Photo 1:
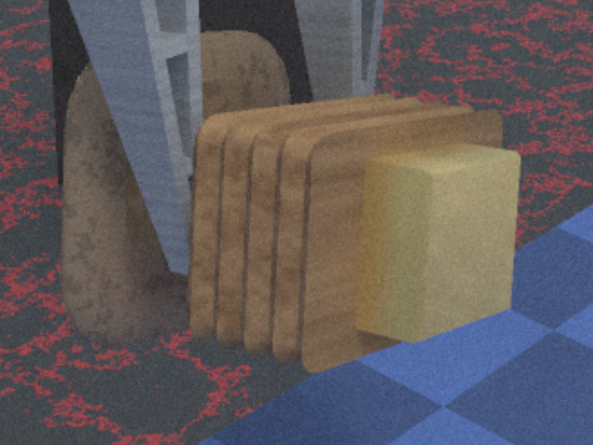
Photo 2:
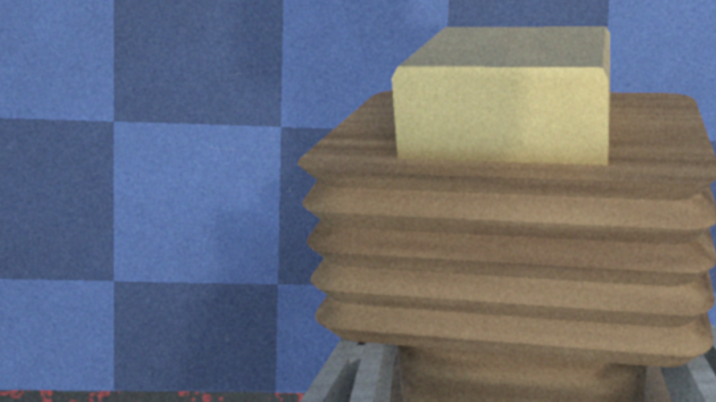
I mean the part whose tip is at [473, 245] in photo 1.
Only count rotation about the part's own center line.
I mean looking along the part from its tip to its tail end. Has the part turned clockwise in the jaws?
Yes
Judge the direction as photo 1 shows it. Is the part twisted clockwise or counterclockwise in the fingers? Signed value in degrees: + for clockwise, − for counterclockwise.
12
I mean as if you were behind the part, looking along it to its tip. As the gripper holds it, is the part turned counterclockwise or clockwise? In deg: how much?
Counterclockwise, 12°
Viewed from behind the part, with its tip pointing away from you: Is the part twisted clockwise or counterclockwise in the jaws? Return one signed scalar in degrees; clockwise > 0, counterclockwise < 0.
-12
